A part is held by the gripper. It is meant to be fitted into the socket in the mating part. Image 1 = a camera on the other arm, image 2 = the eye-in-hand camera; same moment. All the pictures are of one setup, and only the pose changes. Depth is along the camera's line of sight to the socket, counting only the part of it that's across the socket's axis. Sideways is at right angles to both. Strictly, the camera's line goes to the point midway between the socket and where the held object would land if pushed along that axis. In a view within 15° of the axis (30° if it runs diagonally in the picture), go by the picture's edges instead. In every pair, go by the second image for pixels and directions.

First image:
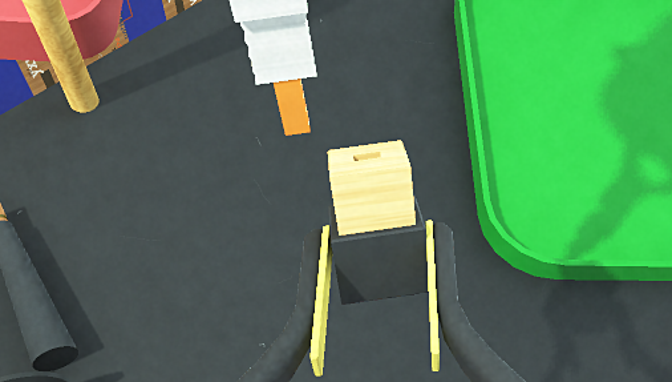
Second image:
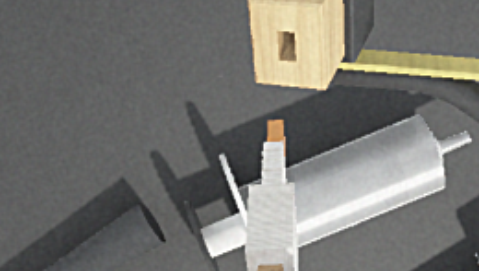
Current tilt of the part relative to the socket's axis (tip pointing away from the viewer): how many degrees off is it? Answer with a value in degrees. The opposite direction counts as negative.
9
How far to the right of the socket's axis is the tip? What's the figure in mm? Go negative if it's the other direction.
5.1
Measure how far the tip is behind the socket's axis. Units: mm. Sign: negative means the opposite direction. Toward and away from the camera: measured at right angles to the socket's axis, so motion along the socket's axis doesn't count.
9.3
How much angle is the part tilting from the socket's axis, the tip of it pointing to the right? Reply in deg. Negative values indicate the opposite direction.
-15

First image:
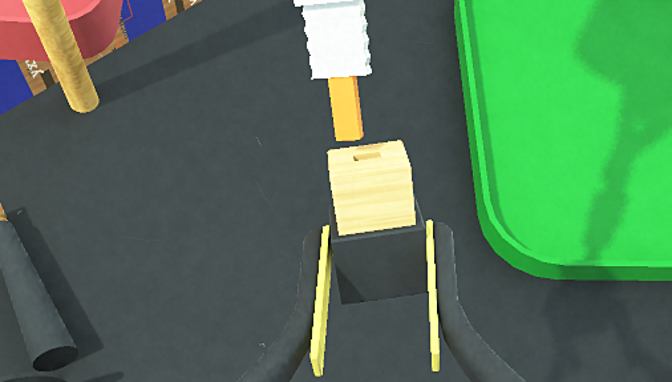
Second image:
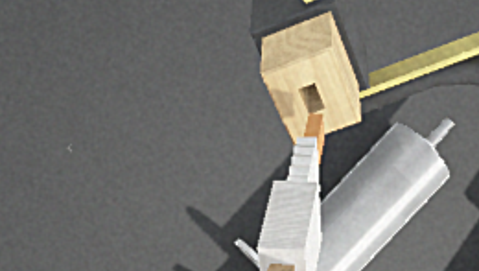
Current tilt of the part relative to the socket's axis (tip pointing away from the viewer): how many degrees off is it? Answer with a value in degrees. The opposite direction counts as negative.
-2
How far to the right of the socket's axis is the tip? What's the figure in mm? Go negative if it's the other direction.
0.7
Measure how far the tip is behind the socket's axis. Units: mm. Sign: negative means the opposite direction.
2.3
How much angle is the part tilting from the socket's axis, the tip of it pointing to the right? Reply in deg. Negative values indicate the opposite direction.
8
